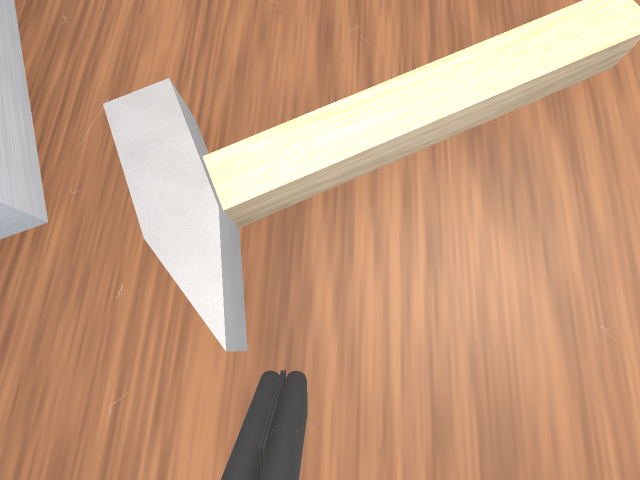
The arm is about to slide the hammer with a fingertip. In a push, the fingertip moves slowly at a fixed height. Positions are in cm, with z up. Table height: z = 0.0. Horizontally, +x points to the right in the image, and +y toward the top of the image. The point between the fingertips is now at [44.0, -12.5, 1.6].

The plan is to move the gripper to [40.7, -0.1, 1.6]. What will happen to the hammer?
It slides, and turns counterclockwise by about 50° (seen from above).
